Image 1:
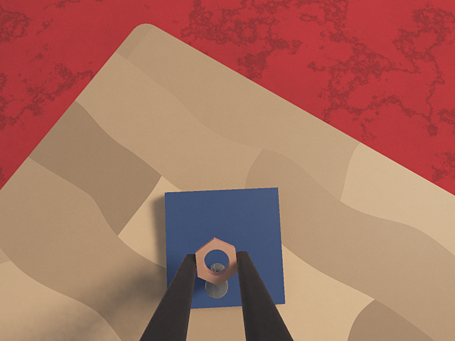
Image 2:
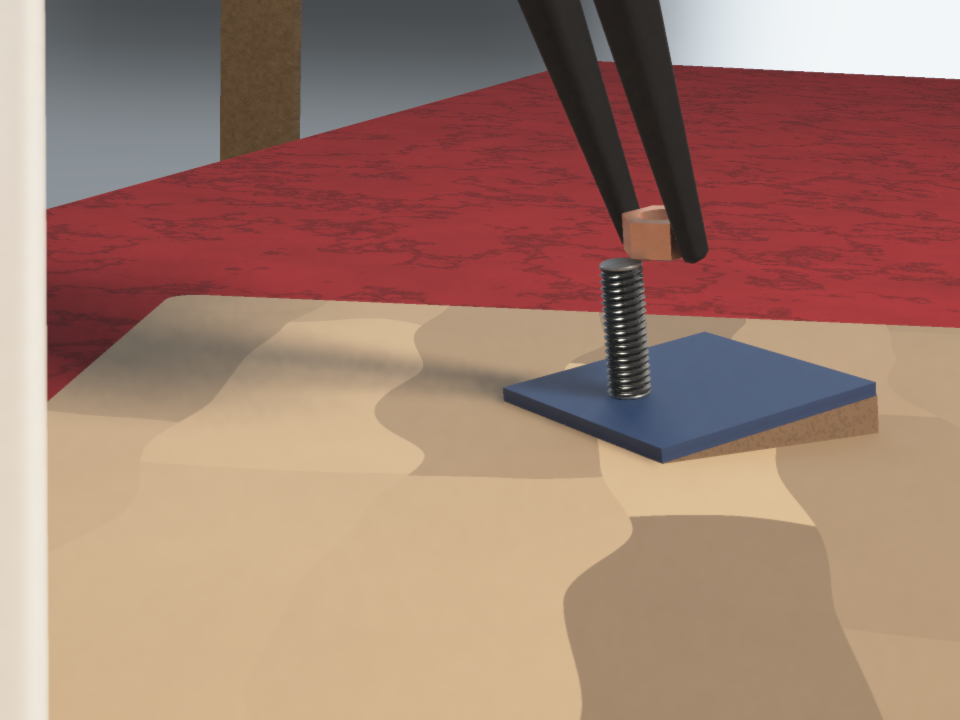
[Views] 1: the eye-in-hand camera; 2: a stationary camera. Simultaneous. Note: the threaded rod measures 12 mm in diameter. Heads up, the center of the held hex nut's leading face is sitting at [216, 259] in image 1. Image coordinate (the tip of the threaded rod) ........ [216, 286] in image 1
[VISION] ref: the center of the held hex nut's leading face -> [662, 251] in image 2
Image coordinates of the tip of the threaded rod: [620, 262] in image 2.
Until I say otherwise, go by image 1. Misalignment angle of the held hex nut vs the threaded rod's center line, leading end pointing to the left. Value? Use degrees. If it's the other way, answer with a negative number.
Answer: 1
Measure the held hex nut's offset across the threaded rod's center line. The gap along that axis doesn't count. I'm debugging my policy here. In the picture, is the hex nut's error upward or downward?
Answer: Upward
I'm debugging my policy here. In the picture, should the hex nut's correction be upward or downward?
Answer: Downward
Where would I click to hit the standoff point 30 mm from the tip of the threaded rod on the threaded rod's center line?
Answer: [215, 304]
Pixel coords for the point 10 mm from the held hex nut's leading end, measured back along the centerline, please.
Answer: [216, 262]
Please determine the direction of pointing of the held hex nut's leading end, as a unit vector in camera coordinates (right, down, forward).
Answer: [-0.03, 0.11, 0.99]
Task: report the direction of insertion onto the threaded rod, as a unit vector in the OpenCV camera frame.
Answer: [-0.01, 0.11, 0.99]
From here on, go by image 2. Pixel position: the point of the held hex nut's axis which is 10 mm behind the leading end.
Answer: [661, 215]
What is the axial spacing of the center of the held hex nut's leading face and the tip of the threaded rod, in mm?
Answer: 0.4
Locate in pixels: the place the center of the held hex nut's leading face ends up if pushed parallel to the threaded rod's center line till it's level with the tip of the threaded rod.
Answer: [663, 252]
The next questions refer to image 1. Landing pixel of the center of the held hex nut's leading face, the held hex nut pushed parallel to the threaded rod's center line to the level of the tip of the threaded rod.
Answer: [216, 259]
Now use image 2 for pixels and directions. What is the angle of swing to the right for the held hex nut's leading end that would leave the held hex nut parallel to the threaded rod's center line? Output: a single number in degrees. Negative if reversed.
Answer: 1
